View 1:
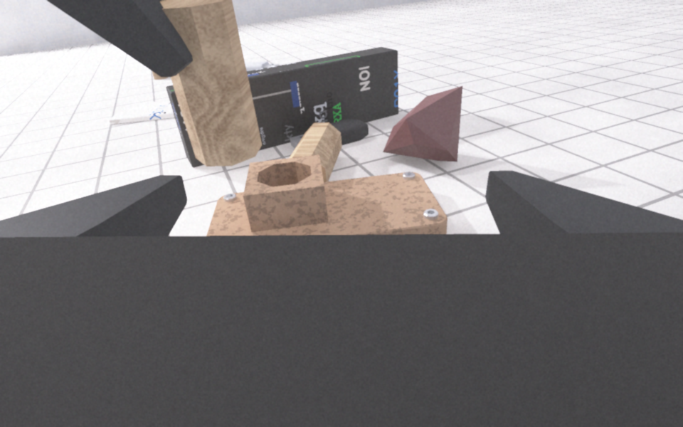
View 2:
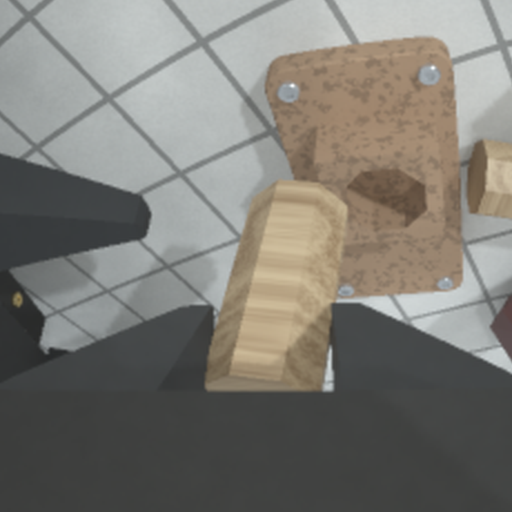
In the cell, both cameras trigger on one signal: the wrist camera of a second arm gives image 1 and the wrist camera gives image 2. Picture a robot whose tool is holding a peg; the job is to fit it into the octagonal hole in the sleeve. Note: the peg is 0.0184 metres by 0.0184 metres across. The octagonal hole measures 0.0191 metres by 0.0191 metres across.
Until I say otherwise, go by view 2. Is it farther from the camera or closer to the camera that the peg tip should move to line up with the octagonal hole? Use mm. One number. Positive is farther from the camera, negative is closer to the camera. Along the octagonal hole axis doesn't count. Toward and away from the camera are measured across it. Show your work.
View 2: leading end at (300, 215), octagonal hole at (384, 201)
View 1: leading end at (229, 151), octagonal hole at (284, 173)
Let g be the gap along the axis, d the offset away from view 2's camera, and s the offset to the right in view 2
s ≈ -17.7 mm
In view 2 it looks 2.3 mm out along the axis: 0.69 g + 0.73 d + 0.07 s = 2.3
In view 1 it looks 9.2 mm out along the axis: 0.91 g - 0.12 d + 0.4 s = 9.2
Solving: g = 16.5 mm, d = -10.7 mm
=> 10.7
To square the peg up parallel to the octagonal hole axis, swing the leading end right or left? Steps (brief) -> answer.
Leading end at (300, 215)
30 mm back along its center line: (272, 344)
If it were straight, that would be at (286, 344)
The difference has a component of 13.9 px left
At about 6.01 px/mm, that's 13.9 / 6.01 = 2.3 mm
Its rear end leans asin(2.3 / 30) = 4° that way, so its leading end points right
=> Left
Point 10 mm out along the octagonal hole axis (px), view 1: (279, 147)
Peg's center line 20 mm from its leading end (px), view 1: (212, 86)
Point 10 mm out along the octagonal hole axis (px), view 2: (385, 232)
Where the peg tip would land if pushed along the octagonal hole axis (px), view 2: (305, 162)
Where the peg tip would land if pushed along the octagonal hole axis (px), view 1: (240, 198)
